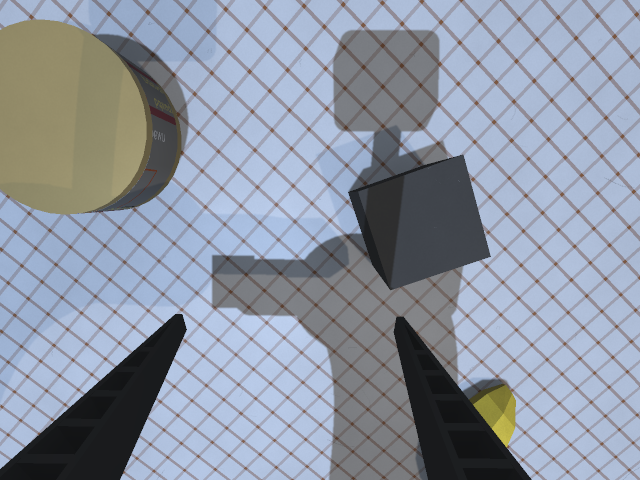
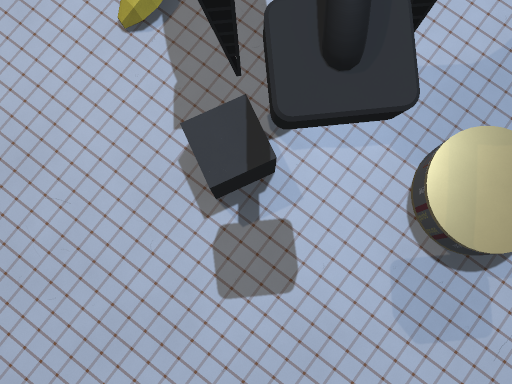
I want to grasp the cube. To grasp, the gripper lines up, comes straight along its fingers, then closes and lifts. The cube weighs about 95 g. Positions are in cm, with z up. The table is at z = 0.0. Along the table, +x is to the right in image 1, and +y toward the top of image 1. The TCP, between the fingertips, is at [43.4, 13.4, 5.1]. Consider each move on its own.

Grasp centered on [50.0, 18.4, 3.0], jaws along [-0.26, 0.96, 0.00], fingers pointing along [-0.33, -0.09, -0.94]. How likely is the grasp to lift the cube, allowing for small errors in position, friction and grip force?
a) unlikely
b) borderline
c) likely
c

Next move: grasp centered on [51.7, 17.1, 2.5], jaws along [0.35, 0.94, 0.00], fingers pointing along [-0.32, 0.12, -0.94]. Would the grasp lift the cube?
No

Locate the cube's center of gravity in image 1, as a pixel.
[409, 220]

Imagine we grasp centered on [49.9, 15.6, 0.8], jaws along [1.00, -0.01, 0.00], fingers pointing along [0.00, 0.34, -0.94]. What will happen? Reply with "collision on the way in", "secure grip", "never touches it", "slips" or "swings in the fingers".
slips

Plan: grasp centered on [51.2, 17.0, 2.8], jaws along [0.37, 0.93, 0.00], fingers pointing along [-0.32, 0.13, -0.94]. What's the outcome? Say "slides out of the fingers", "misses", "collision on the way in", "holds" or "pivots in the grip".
slides out of the fingers

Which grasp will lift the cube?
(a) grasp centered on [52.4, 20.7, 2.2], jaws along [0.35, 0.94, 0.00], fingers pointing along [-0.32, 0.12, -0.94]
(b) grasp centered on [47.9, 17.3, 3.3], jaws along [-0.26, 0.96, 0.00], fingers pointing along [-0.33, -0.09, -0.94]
(b)

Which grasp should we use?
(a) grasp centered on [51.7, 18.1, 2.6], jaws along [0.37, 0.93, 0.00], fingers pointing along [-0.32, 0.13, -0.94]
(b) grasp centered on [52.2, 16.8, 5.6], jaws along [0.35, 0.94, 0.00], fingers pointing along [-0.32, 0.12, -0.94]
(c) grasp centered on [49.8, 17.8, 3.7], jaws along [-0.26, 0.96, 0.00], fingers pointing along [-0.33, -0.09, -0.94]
(c)

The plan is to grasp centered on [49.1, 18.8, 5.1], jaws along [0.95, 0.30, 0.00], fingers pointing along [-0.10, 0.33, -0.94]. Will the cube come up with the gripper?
No

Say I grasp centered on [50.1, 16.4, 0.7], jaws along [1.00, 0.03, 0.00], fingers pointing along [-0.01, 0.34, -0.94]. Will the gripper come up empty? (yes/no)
no

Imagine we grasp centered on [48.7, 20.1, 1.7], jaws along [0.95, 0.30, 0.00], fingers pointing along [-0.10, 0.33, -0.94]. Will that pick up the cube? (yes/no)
yes

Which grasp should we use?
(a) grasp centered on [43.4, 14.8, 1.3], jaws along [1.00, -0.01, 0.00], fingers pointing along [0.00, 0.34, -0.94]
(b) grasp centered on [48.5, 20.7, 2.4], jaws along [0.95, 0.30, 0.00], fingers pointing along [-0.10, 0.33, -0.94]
(b)

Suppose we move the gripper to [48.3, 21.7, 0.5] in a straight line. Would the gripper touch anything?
Yes.
